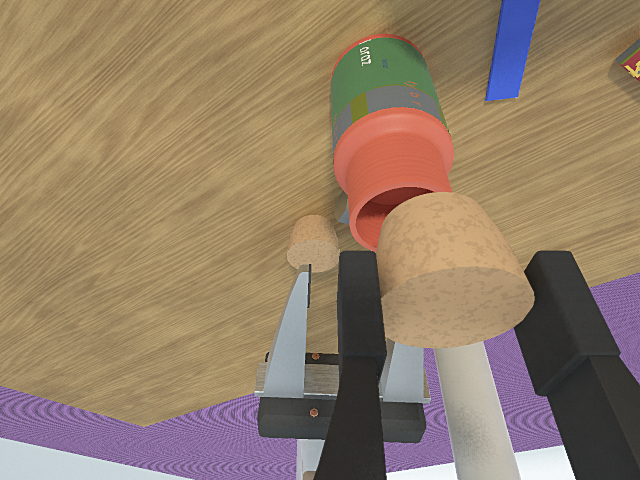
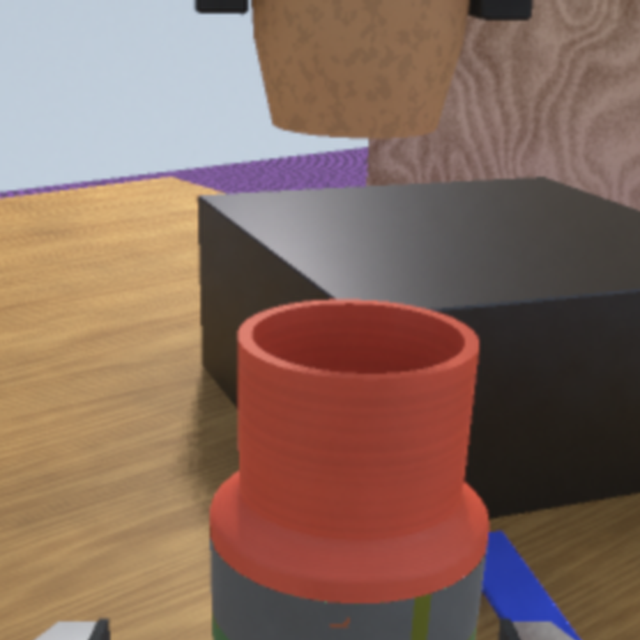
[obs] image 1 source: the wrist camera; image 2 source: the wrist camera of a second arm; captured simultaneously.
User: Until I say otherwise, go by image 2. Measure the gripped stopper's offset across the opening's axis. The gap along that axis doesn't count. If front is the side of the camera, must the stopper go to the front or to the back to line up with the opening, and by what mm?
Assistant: To the front, 25 mm.
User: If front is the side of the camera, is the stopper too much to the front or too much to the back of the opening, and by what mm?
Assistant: Too much to the back, 25 mm.
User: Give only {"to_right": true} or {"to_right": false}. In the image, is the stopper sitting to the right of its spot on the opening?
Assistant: {"to_right": false}
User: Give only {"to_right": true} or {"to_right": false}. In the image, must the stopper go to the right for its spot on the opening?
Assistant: {"to_right": true}
